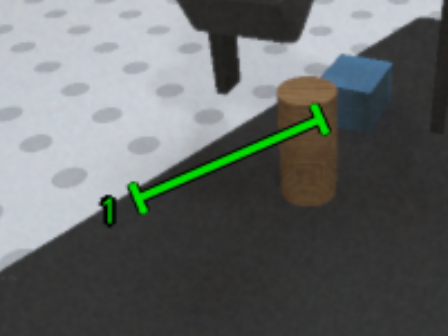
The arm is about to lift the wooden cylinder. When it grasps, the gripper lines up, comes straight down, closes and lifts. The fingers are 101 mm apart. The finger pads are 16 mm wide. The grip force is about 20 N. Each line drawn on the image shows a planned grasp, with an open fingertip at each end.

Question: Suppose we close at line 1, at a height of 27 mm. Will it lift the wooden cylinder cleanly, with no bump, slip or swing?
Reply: No
